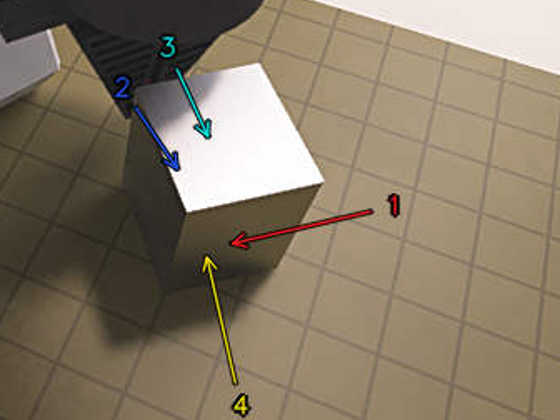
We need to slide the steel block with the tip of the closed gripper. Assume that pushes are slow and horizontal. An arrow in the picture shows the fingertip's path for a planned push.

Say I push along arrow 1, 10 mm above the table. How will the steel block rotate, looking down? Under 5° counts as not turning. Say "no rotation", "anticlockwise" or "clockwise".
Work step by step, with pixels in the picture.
The push goes from (370, 211) to (232, 243).
In the picture, it goes mostly left.
The center of mass is at (209, 182). Projected to the push's height, it's at (200, 211).
The push's line passes below the center of mass.
Pushing left, below the center of mass, turns it clockwise.
Answer: clockwise
